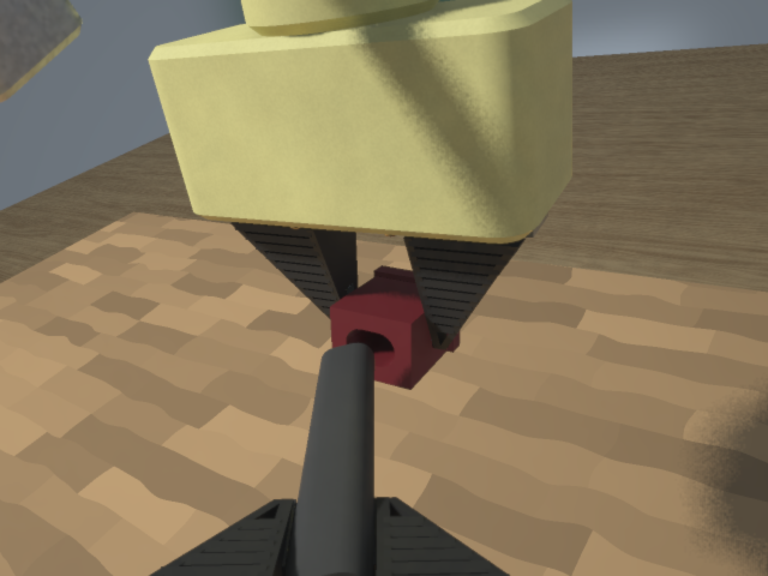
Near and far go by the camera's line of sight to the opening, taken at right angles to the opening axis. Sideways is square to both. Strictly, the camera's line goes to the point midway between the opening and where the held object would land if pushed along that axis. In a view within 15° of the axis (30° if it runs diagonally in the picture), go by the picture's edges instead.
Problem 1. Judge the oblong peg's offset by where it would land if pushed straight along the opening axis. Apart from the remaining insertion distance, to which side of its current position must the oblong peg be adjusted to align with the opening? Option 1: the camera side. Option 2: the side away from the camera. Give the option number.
2

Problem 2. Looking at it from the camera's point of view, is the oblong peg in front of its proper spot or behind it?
front

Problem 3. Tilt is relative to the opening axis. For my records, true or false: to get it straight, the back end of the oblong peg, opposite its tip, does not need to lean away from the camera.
False

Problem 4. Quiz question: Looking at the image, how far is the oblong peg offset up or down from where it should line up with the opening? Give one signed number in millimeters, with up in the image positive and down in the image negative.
+2 mm

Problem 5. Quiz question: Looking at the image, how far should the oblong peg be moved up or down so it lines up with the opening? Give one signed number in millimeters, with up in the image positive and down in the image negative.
-2 mm

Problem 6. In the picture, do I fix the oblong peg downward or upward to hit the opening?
Fix it downward in the picture.

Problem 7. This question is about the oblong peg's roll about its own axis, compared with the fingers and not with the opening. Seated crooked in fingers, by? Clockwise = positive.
-13°

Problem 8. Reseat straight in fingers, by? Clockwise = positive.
+13°

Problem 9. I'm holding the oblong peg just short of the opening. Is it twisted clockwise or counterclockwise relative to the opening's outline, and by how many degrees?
Counterclockwise, 13 degrees.

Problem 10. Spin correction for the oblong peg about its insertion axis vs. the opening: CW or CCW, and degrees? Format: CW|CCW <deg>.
CW 13

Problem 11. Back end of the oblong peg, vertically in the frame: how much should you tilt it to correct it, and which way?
20°, up

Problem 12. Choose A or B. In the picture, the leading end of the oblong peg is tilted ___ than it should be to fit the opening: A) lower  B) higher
B
